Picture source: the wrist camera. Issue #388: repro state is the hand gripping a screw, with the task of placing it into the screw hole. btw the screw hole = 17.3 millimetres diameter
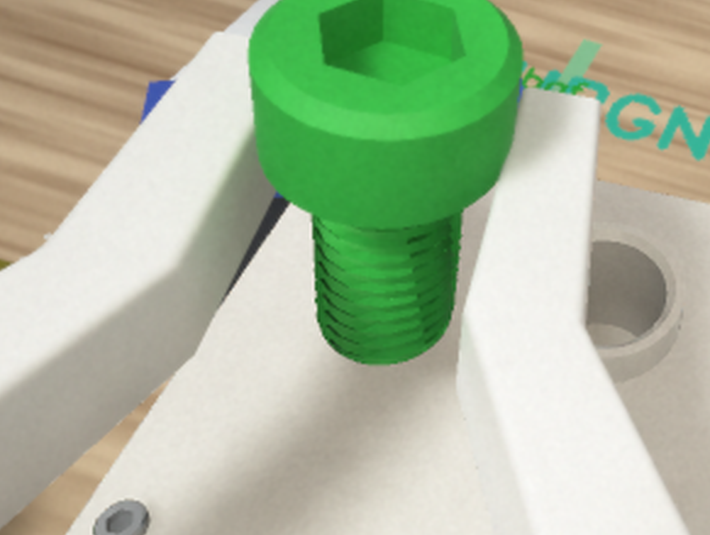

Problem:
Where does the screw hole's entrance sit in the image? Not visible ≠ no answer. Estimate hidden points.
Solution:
(604, 285)

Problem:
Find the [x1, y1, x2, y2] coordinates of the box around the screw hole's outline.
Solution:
[539, 236, 667, 340]

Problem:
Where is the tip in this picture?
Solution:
(387, 312)

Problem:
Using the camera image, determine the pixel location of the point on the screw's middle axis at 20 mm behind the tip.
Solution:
(389, 205)

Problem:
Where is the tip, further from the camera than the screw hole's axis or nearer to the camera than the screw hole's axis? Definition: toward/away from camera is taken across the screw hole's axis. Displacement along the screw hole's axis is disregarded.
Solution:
Nearer

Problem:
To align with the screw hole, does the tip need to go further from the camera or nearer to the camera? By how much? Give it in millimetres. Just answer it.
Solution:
4 mm further

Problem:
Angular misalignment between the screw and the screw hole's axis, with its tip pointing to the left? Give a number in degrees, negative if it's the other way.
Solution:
5

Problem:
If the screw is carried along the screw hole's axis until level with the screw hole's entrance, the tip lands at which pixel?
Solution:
(390, 332)

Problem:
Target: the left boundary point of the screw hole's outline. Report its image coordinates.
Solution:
(538, 291)
